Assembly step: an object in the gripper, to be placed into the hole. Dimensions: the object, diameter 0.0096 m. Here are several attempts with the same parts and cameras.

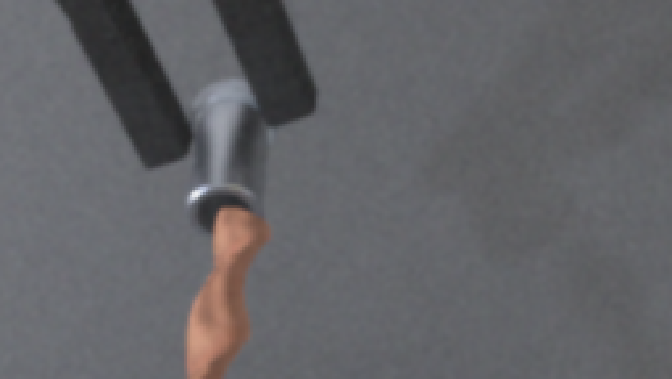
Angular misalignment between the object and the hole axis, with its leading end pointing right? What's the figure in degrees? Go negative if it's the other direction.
6
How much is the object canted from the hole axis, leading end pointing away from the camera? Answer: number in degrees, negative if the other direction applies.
4
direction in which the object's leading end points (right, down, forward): [0.20, -0.72, 0.67]

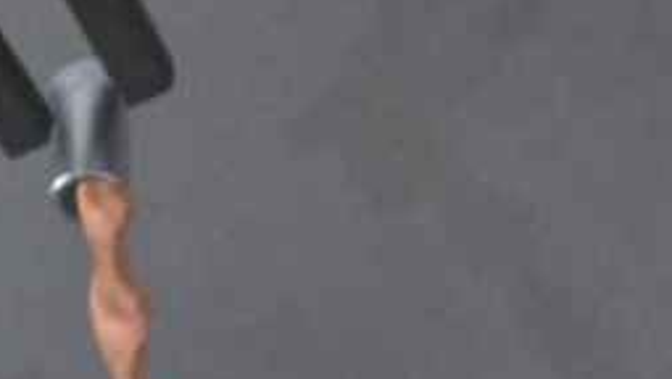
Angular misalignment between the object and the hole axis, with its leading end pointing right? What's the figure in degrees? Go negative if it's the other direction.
-7
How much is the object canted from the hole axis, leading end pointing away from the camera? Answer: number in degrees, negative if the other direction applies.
3
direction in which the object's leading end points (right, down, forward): [-0.14, -0.78, 0.61]

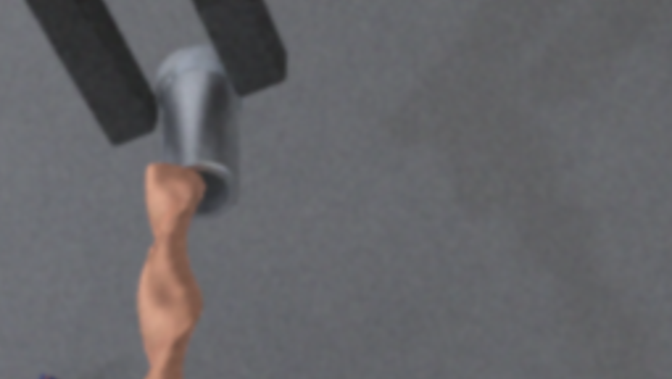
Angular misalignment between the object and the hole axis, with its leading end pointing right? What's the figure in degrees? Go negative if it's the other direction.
0
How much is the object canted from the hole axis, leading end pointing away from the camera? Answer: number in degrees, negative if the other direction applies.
0
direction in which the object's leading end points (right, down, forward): [0.03, -0.82, 0.57]

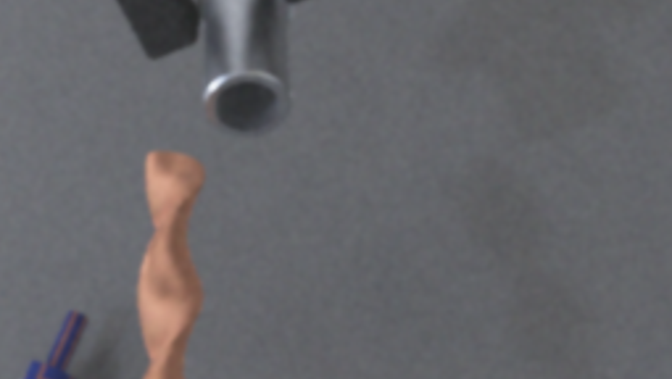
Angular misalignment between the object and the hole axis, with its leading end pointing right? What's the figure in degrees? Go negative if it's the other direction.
0
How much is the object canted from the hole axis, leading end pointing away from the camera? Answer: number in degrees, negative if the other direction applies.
0
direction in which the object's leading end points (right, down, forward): [0.03, -0.84, 0.54]

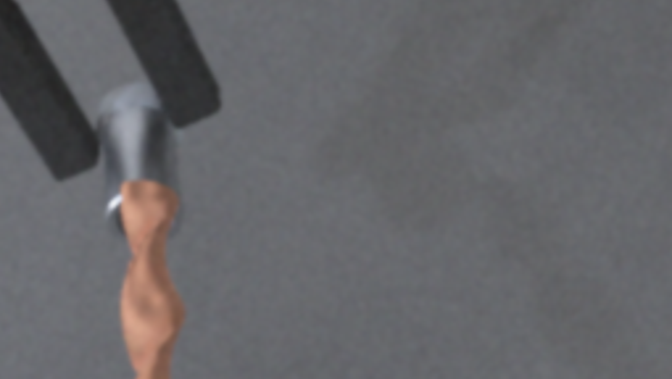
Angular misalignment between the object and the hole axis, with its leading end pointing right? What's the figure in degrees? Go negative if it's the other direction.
1
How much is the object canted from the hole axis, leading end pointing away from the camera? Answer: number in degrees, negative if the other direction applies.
0
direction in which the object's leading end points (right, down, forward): [-0.03, -0.78, 0.62]
